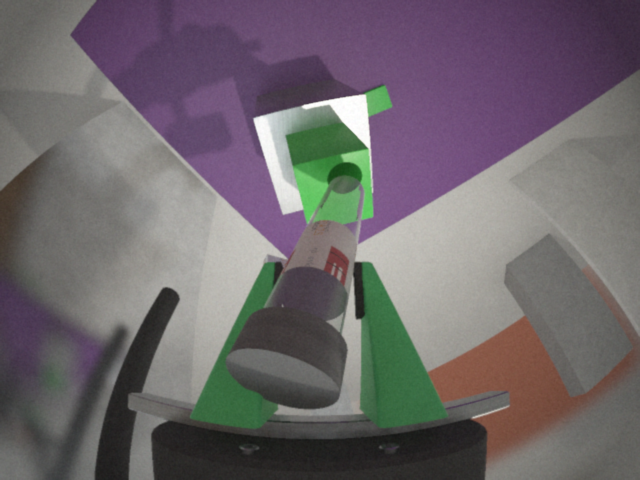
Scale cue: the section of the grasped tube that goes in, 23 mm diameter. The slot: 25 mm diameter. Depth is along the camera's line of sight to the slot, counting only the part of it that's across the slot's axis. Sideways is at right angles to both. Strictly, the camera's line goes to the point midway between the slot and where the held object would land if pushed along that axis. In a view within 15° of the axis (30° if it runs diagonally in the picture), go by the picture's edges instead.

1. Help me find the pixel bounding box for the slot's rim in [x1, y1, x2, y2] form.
[327, 162, 362, 193]
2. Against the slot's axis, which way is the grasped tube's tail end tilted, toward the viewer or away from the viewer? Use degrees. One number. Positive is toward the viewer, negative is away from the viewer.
21
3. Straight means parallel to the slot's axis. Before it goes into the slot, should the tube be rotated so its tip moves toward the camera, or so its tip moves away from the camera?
It should be rotated so its tip moves toward the camera.
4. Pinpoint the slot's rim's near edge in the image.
(337, 164)
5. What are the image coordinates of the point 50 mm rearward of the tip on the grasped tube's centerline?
(332, 233)
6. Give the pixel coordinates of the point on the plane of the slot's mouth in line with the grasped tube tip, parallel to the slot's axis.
(336, 175)
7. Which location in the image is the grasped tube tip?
(345, 193)
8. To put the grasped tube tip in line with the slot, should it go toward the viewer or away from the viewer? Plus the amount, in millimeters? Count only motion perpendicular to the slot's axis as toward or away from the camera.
away, 5 mm
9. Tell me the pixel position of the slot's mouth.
(345, 178)
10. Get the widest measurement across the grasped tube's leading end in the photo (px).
34 px
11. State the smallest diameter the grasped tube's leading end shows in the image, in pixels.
32 px
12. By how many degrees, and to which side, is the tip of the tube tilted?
15° to the right
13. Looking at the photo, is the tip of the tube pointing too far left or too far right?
It's pointing too far right.
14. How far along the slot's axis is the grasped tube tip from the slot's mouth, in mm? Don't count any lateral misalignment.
23 mm
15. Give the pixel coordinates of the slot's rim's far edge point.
(351, 191)
